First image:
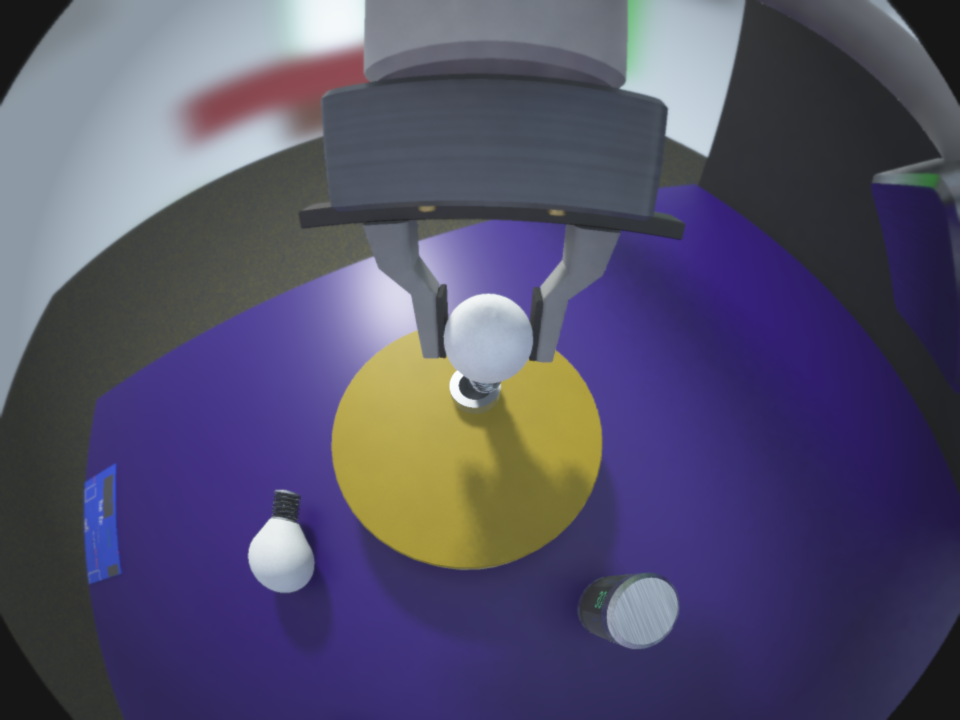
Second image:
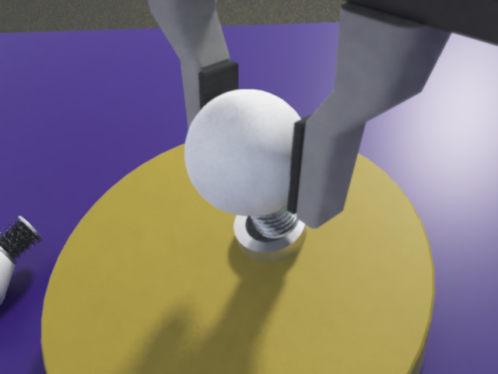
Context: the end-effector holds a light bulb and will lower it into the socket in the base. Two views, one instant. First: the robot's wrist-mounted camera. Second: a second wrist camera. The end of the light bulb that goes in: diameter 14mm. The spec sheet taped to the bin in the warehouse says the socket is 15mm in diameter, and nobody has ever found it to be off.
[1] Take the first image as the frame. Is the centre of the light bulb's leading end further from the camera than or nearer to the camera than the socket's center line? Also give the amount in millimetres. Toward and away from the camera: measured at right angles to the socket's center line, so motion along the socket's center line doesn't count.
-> 0 mm

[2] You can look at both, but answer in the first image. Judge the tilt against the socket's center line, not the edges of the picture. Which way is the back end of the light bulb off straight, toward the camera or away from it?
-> Toward the camera, by 8°.

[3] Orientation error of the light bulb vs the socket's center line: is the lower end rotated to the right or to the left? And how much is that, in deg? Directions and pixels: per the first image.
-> 1° left
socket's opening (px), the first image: [475, 385]
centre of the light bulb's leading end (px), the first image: [485, 378]
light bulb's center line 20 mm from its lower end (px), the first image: [487, 355]
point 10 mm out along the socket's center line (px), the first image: [475, 372]
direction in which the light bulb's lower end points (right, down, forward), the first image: [-0.02, 0.48, 0.88]
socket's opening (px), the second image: [268, 222]
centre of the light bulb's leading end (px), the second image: [277, 218]
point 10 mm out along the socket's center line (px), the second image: [263, 201]
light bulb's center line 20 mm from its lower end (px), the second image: [260, 180]
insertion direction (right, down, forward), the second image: [0.19, 0.65, 0.73]
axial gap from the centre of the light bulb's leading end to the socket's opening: 5 mm
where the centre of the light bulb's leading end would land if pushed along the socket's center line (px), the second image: [279, 228]
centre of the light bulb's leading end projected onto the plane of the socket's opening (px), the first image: [485, 384]

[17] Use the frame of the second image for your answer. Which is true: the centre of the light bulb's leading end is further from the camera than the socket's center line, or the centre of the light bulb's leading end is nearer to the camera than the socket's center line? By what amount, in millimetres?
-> 4 mm nearer
